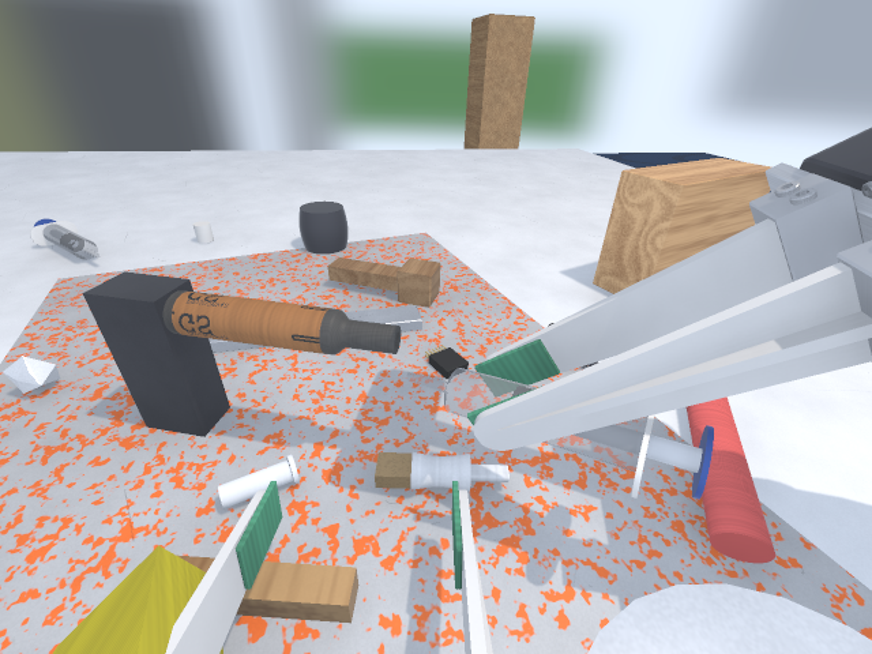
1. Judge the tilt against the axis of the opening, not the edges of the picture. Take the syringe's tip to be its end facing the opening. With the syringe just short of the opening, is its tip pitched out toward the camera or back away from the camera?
Back away from the camera

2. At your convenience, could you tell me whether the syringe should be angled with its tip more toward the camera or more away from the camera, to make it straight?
Toward

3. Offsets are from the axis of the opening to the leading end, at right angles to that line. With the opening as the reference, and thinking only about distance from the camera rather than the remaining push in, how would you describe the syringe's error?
Further from the camera than the target

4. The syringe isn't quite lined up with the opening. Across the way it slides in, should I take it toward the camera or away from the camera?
toward

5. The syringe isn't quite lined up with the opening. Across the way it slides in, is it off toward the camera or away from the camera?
away

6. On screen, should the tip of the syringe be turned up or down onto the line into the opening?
down

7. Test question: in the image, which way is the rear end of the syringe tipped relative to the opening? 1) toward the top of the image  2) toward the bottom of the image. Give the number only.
2

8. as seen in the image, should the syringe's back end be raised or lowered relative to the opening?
it should be raised.

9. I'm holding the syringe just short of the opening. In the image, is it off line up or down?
down
